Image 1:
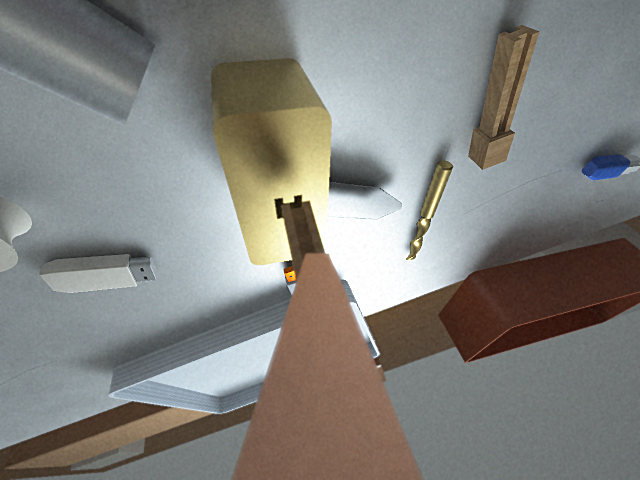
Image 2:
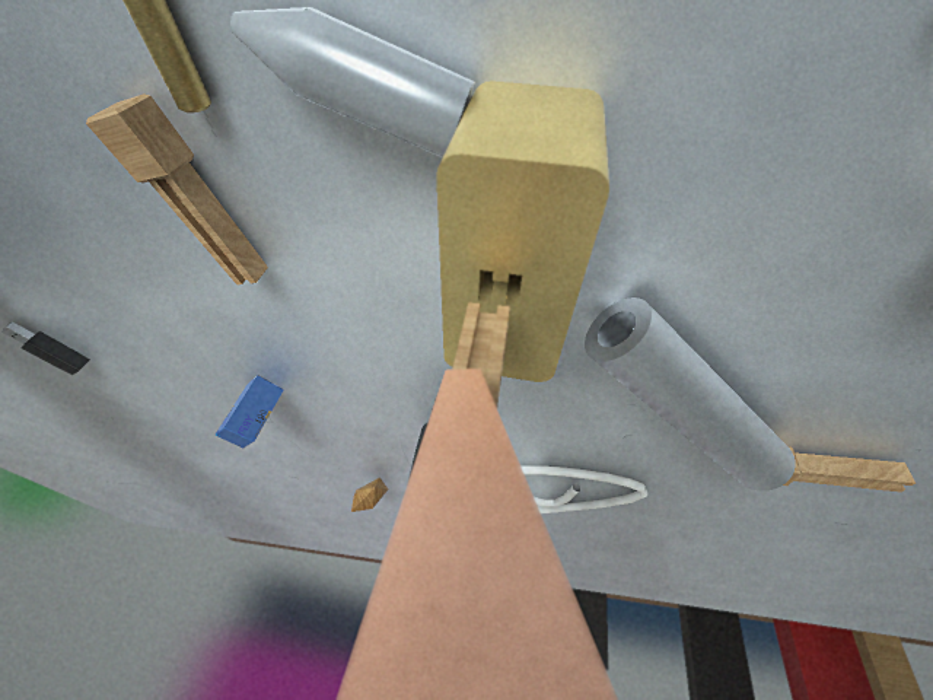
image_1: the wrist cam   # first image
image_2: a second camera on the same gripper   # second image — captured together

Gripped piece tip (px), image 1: (296, 212)
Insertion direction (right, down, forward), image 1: [-0.25, -0.74, 0.62]
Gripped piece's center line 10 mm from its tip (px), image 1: (302, 234)
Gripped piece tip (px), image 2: (488, 319)

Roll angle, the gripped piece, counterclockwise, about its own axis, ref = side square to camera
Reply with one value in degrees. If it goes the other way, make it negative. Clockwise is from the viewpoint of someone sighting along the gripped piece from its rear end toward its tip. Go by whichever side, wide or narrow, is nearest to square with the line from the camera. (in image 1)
-6
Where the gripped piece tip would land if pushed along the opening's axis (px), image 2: (492, 299)
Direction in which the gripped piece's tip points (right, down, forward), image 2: [0.16, -0.73, 0.66]

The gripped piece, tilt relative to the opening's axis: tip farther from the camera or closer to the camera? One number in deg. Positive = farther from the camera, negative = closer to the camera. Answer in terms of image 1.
-2

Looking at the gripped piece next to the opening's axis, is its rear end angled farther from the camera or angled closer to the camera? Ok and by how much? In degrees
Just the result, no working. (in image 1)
2° farther
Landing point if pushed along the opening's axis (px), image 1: (292, 198)
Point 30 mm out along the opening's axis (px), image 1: (307, 272)
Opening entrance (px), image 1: (289, 207)
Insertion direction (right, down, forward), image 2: [0.18, -0.75, 0.63]

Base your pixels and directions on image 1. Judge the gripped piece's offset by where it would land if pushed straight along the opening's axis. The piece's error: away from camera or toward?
Toward the camera.

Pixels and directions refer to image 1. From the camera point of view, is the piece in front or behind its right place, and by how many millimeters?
In front, 4 mm
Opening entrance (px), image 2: (499, 288)
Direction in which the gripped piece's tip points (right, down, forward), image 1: [-0.23, -0.77, 0.60]
